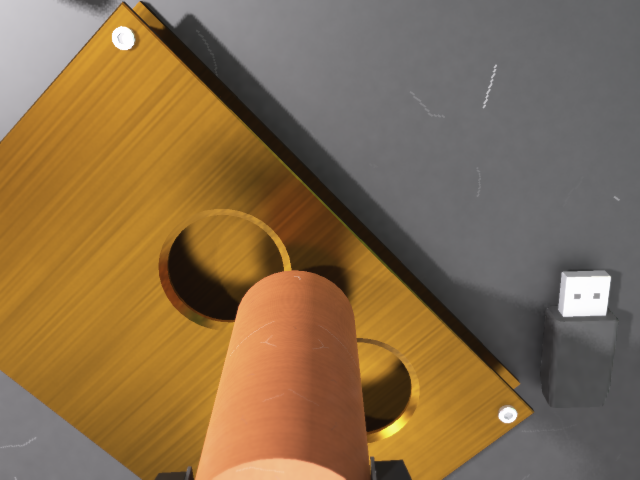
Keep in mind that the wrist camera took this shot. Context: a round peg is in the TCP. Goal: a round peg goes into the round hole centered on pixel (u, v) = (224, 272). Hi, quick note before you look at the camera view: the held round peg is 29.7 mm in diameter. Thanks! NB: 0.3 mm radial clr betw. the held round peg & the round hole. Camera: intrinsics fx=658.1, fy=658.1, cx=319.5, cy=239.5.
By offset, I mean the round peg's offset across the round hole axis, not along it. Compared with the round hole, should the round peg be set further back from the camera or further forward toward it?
Further forward

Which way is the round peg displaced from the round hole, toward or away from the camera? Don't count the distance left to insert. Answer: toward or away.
away

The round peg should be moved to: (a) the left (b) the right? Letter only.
a

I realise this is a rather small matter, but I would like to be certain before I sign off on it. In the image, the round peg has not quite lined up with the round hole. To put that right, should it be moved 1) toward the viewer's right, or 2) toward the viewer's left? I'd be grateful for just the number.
2
